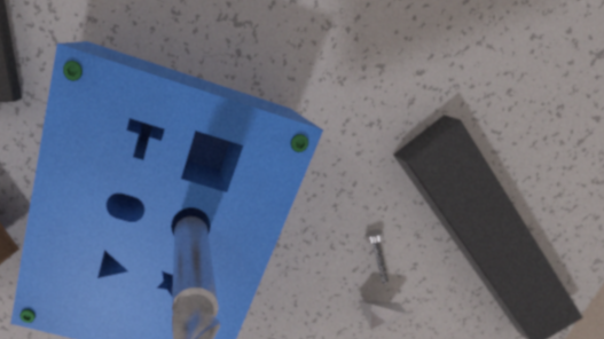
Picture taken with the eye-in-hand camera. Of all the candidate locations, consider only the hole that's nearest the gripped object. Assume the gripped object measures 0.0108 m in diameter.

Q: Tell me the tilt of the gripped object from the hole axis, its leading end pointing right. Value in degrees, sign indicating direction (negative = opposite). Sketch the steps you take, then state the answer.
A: Leading end at [191, 231]
50 mm back along its center line: [195, 309]
If it were straight, that would be at [195, 309]
The difference has a component of 0.0 px left
At about 4.31 px/mm, that's 0.0 / 4.31 = 0.0 mm
Its rear end leans asin(0.0 / 50) = 0° that way
Answer: 0

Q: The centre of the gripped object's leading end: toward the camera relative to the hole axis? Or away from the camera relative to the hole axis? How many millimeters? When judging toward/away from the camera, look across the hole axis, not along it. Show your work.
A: Leading end at [191, 231], hole at [190, 226]
Gap along the axis ≈ 0.1 mm
Pushed straight in, it lands at [191, 231]
Its miss has a component of 4.9 px away from the camera
Scale that way ≈ 2.91 px/mm
Offset = 4.9 / 2.91 = 1.7 mm
Answer: away, 1.7 mm

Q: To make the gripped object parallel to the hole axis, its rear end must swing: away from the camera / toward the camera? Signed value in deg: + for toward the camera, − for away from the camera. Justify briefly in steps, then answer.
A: If it were straight, the gripped object would be seen about 21° from end-on
It's seen about 21° from end-on
Its rear end leans 21 - 21 = 0°
Answer: 0
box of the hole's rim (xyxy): [171, 207, 210, 244]
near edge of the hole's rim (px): [189, 207]
